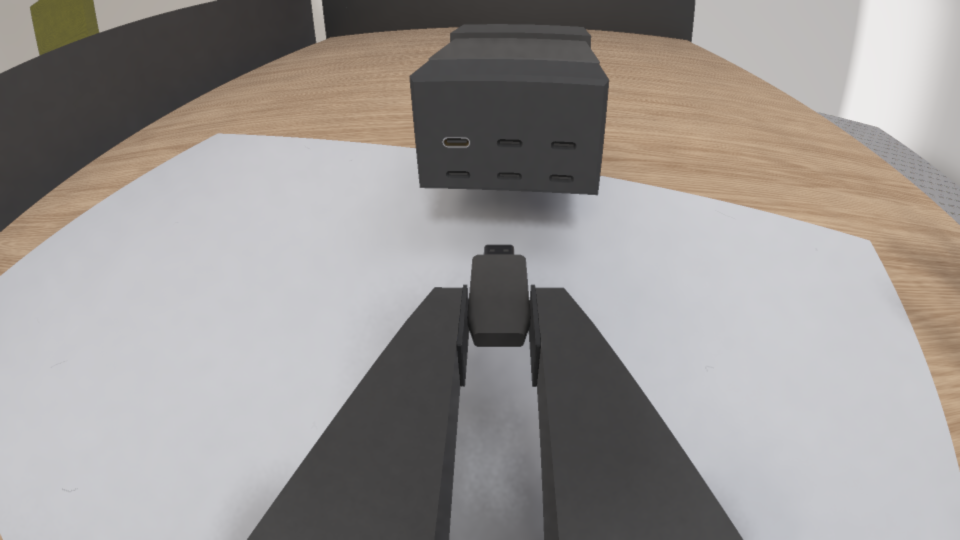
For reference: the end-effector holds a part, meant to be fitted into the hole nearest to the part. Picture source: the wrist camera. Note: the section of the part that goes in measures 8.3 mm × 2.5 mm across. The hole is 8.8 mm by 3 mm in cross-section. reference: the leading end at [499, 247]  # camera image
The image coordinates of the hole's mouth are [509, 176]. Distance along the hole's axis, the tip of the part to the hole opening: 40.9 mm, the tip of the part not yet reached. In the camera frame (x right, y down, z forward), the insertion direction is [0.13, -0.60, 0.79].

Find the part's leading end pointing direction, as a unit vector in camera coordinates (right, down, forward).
[0.03, -0.58, 0.81]
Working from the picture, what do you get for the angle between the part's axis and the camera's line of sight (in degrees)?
33 deg
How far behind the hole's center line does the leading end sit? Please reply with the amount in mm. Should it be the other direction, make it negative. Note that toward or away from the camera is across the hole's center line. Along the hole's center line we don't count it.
2.5
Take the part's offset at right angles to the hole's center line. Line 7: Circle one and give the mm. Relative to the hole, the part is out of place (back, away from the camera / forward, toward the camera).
Back, away from the camera, 2.5 mm
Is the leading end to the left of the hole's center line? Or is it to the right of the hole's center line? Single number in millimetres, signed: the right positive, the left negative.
0.4
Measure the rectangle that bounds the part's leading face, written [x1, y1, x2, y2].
[484, 243, 513, 251]
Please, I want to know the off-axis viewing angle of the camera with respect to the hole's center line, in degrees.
25 deg
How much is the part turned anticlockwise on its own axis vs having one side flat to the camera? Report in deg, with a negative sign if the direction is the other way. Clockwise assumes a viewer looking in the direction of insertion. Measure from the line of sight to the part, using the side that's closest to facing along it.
0
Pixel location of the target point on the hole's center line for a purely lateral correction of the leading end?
[498, 240]
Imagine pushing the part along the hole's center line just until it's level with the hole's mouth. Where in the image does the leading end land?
[509, 182]
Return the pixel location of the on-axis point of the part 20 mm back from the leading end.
[499, 293]
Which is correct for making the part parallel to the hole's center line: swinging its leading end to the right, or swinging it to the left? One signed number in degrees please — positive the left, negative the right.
-5
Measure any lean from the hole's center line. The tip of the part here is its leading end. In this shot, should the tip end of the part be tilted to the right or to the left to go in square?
It should be tilted to the right.
